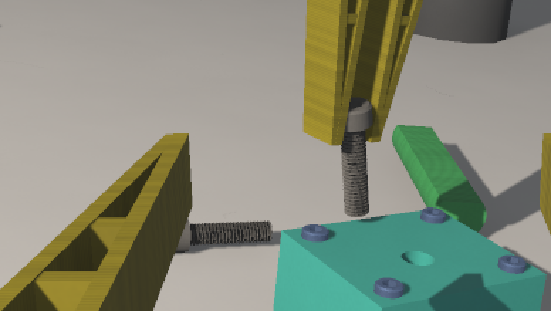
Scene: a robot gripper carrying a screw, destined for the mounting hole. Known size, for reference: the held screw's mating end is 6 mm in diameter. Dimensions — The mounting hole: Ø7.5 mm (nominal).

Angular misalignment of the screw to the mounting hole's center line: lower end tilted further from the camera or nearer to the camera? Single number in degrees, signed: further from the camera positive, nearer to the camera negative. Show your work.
Lower end at [356, 211]
20 mm back along its center line: [352, 134]
If it were straight, that would be at [367, 130]
The difference has a component of 3.9 px nearer to the camera
At about 1.31 px/mm, that's 3.9 / 1.31 = 3.0 mm
Its back end leans asin(3.0 / 20) = 9° that way, so its lower end points further from the camera
So: +9
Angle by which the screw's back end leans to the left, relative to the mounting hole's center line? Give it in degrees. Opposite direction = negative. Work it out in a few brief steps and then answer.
Lower end at [356, 211]
20 mm back along its center line: [352, 134]
If it were straight, that would be at [367, 130]
The difference has a component of 13.2 px to the left
At about 4.38 px/mm, that's 13.2 / 4.38 = 3.0 mm
Its back end leans asin(3.0 / 20) = 9° that way, so its lower end points to the right
So: +9
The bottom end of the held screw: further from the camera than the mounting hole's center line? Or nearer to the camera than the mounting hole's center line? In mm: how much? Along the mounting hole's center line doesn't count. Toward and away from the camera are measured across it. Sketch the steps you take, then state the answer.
Lower end at [356, 211], mounting hole at [417, 258]
Gap along the axis ≈ 2.9 mm
Pushed straight in, it lands at [355, 223]
Its miss has a component of 26.0 px further from the camera
Scale that way ≈ 1.71 px/mm
Offset = 26.0 / 1.71 = 15.2 mm
So: Further, 15.2 mm
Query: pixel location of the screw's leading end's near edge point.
[356, 218]
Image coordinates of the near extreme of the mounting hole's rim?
[417, 265]
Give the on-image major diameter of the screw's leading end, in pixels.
25 px
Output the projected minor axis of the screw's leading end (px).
12 px
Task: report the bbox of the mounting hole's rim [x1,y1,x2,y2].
[401, 251, 434, 265]
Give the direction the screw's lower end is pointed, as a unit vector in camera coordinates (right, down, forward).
[0.04, 0.92, 0.40]
